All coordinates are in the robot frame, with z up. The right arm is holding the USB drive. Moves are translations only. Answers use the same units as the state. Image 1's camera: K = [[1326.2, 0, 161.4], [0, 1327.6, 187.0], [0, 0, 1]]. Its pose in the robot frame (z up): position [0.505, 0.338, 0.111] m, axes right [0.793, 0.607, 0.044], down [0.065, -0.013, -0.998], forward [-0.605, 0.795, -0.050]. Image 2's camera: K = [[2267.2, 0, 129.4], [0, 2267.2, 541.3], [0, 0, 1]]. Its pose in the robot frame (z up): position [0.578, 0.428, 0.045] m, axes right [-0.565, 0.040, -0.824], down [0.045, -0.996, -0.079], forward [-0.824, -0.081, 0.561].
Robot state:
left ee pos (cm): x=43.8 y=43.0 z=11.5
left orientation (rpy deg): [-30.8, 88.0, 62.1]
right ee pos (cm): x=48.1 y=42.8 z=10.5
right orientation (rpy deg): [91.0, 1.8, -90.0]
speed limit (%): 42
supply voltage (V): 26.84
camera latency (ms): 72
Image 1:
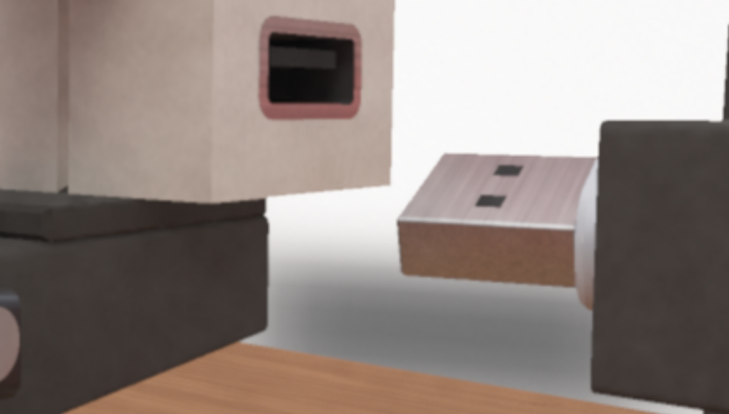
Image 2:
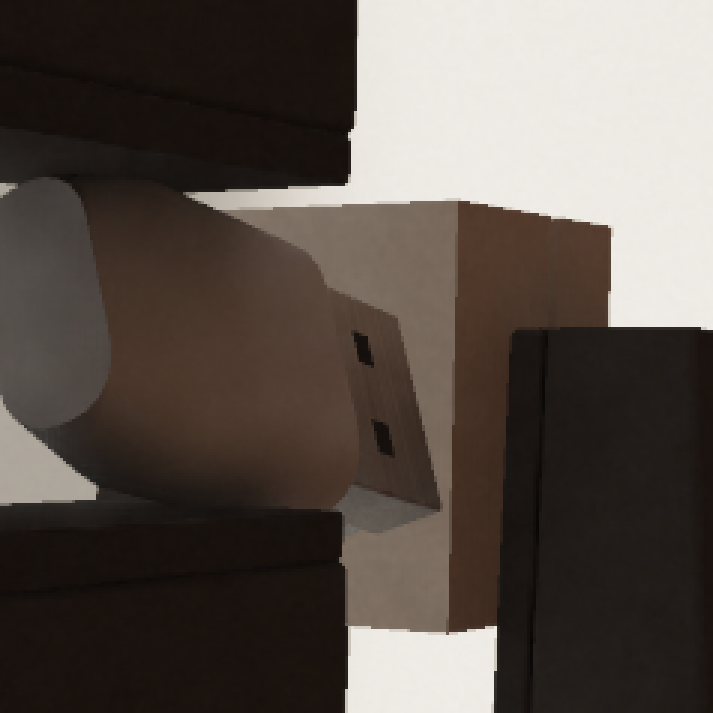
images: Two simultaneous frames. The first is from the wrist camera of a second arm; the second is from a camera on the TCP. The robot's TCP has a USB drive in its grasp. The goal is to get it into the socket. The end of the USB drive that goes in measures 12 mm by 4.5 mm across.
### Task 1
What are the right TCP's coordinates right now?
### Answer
x=48.1 y=42.8 z=10.5
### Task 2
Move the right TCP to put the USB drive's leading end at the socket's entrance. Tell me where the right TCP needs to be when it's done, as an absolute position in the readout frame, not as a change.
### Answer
x=47.1 y=42.8 z=11.5
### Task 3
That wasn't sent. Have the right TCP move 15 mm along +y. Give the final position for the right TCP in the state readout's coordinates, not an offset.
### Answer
x=48.1 y=44.3 z=10.5
